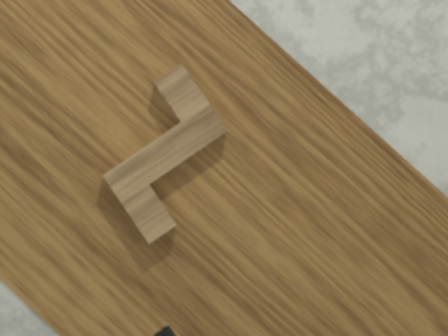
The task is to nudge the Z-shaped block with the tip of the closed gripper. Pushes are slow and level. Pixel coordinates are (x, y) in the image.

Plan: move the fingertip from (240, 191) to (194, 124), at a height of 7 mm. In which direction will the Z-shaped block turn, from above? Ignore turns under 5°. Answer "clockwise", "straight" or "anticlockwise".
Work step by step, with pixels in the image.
In the image, it goes mostly up.
The center of mass is at (165, 153).
The push's line passes right of the center of mass.
Pushing up, right of the center of mass, turns it counterclockwise.
Answer: anticlockwise
